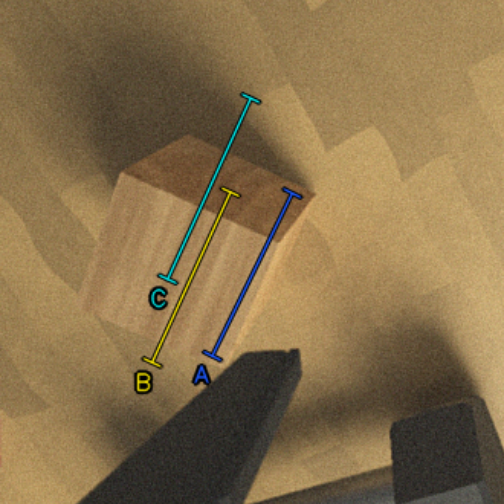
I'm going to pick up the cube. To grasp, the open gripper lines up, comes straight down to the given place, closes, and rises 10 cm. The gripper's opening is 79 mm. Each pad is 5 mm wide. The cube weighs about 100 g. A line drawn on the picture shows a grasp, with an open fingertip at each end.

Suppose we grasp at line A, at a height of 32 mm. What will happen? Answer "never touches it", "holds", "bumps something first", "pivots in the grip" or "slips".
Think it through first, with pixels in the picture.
Open fingertips: [212, 355] and [292, 193]
Way in: clear.
The fingers overlap it by 24 mm from their tips.
Width at the pads: 55 mm
Once gripped, the pads press on it head-on.
Weight: about 100 g
Center of mass: [205, 245], 21 mm horizontally from the middle of where it's gripped
The pads can hold that.
Answer: holds
